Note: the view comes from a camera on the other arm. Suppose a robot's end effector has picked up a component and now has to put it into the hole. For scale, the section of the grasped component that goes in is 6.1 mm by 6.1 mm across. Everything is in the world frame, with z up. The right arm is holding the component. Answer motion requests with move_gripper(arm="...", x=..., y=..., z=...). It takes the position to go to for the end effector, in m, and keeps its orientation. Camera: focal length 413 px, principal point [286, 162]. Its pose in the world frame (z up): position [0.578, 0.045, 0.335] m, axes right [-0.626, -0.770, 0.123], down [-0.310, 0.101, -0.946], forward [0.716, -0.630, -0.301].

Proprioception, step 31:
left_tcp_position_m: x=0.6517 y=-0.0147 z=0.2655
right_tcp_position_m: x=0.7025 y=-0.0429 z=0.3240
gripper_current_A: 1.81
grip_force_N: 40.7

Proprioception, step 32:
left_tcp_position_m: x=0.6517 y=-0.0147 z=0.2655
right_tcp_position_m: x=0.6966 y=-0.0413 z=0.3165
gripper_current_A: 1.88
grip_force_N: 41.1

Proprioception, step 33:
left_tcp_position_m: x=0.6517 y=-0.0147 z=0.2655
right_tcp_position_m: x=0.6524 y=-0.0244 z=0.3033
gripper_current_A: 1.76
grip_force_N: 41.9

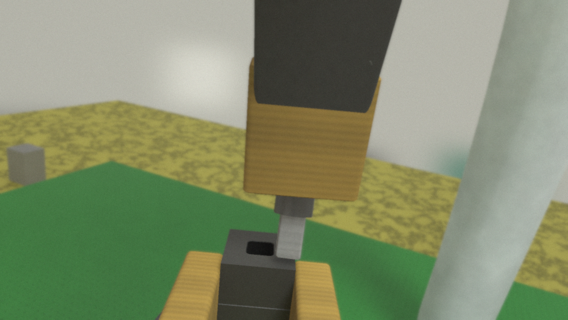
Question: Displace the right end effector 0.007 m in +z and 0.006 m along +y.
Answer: move_gripper(arm="right", x=0.6524, y=-0.0184, z=0.3103)
